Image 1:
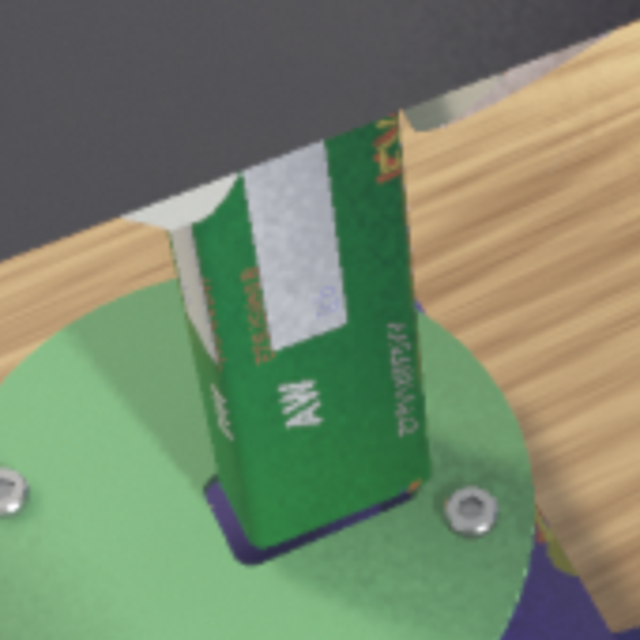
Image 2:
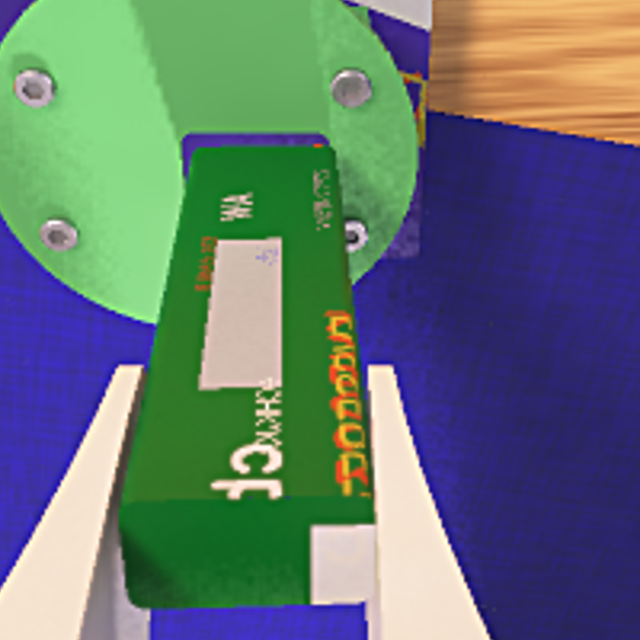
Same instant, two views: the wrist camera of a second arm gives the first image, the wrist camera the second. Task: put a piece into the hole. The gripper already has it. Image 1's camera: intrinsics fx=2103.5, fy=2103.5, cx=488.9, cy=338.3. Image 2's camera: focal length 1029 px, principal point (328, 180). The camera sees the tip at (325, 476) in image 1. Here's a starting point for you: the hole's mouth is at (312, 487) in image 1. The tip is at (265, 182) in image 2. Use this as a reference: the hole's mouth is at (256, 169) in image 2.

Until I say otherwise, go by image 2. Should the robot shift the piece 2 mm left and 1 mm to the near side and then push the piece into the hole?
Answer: No. Tilt the piece's rear end 7° to the far side, pivoting on its tip. Then make that move, and slide it straight in.
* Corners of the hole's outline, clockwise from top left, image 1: (197, 481), (380, 405), (428, 493), (241, 573)
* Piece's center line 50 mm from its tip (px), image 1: (279, 173)
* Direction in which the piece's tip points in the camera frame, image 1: [0.04, 0.67, 0.74]
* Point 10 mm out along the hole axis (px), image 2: (252, 202)
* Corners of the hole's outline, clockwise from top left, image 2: (179, 132), (330, 132), (330, 205), (185, 205)
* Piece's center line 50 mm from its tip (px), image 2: (258, 358)
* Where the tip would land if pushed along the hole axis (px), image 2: (265, 174)
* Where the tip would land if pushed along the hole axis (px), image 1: (327, 487)
